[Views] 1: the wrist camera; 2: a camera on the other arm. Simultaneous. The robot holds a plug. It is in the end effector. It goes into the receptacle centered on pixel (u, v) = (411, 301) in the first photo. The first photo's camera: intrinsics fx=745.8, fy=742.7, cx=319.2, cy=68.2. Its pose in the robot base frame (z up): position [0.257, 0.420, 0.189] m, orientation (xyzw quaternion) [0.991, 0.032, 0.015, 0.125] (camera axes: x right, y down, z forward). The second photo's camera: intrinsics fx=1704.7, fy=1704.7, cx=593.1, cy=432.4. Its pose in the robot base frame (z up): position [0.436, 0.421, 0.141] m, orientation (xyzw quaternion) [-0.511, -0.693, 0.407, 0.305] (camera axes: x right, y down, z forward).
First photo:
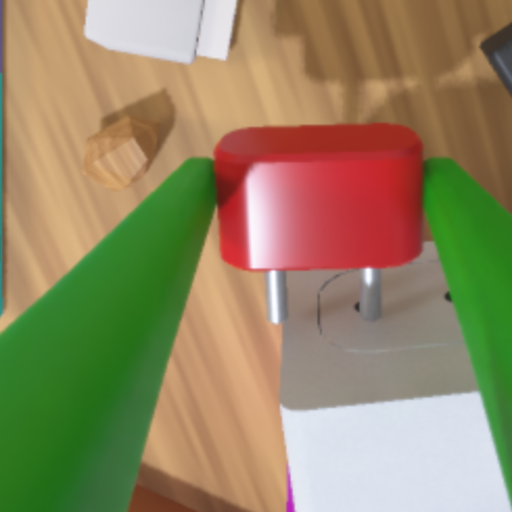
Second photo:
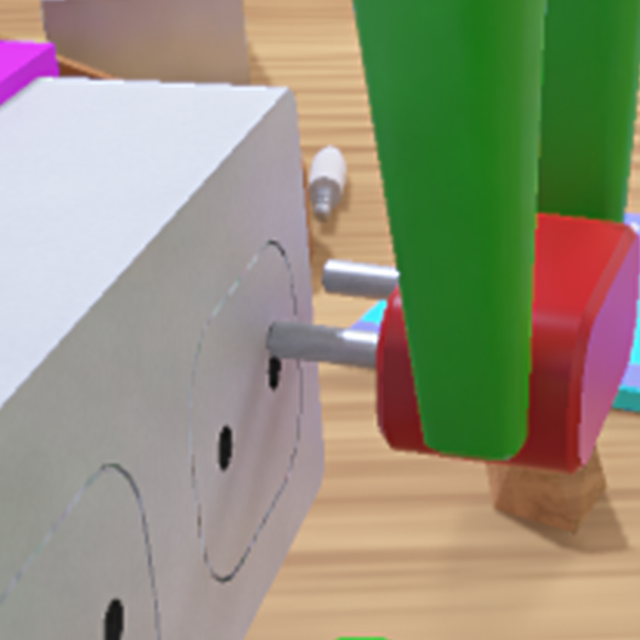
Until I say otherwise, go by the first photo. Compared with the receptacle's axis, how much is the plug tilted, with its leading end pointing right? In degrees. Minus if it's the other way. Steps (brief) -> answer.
Leading end at (324, 318)
30 mm back along its center line: (319, 179)
If it were straight, that would be at (307, 182)
The difference has a component of 12.2 px right
At about 5.15 px/mm, that's 12.2 / 5.15 = 2.4 mm
Its rear end leans asin(2.4 / 30) = 5° that way, so its leading end points left
Answer: -5

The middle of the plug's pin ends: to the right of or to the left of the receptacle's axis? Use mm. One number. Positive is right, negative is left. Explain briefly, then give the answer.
Leading end at (324, 318), receptacle at (411, 301)
Gap along the axis ≈ 1.0 mm
Pushed straight in, it lands at (324, 322)
Its miss has a component of 88.3 px left
Scale that way ≈ 4.84 px/mm
Offset = 88.3 / 4.84 = 18.2 mm
Answer: -18.2

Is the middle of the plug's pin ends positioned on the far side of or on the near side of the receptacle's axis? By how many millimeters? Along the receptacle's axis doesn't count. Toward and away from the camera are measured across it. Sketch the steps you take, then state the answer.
The first photo: leading end at (324, 318), receptacle at (411, 301)
The second photo: leading end at (300, 305), receptacle at (250, 407)
Let g be the gap along the axis, d the offset away from the first photo's camera, and s the offset to the right in the first photo
s ≈ -18.2 mm
In the first photo it looks -2.3 mm out along the axis: 0.84 g + 0.53 d + 0.04 s = -2.3
In the second photo it looks -12.6 mm across the axis (down is positive): 0.89 d + 0.46 s = -12.6
Solving: g = 1.1 mm, d = -4.8 mm
Answer: Near side, 4.8 mm
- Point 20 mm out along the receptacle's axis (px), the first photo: (403, 214)
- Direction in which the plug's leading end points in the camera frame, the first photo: [0.03, 0.98, 0.22]
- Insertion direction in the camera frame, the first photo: [0.11, 0.96, 0.25]
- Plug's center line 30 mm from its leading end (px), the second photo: (542, 336)
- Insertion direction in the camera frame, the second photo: [-0.99, -0.06, 0.10]
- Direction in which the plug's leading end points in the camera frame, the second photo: [-0.98, -0.13, 0.15]
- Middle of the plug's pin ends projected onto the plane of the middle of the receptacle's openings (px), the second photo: (291, 305)

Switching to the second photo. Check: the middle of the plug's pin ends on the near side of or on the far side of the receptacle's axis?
Far side
